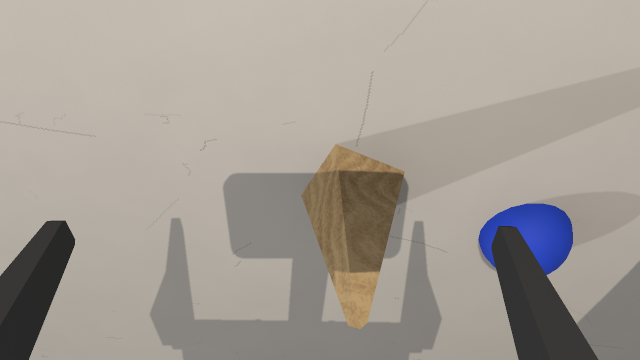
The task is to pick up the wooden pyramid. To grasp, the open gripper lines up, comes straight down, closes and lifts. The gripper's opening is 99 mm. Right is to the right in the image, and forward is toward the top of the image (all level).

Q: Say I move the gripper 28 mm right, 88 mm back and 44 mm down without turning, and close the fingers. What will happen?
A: The fingers miss it, and close on air.

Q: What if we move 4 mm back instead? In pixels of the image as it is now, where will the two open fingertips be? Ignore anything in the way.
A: (75, 240) and (491, 246)

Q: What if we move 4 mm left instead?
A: (53, 229) and (477, 235)

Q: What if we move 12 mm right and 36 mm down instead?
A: (160, 134) and (509, 138)

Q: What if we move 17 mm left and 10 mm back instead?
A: (16, 254) and (416, 259)

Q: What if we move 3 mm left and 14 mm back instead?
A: (77, 266) and (469, 271)

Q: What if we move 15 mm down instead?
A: (91, 186) and (481, 191)
